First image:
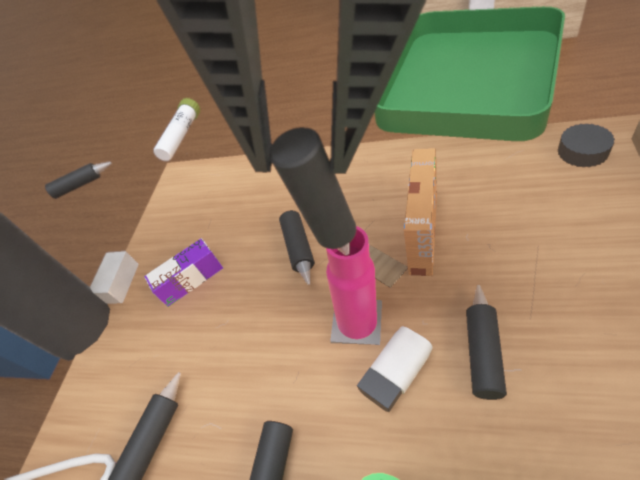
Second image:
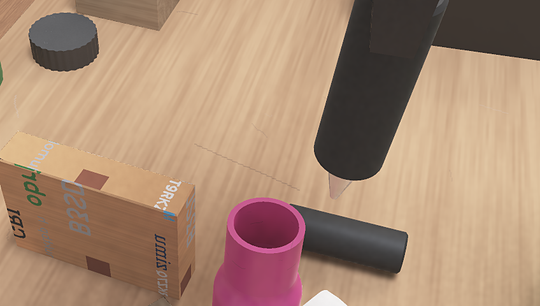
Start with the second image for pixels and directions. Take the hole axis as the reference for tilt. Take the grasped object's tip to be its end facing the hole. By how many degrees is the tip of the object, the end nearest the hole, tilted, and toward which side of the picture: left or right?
4° to the left

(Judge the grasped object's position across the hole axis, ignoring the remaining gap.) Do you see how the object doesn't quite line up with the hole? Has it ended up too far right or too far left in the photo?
It's ended up too far right.

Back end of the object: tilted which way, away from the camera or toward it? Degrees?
Toward the camera, 10°

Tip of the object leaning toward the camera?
No
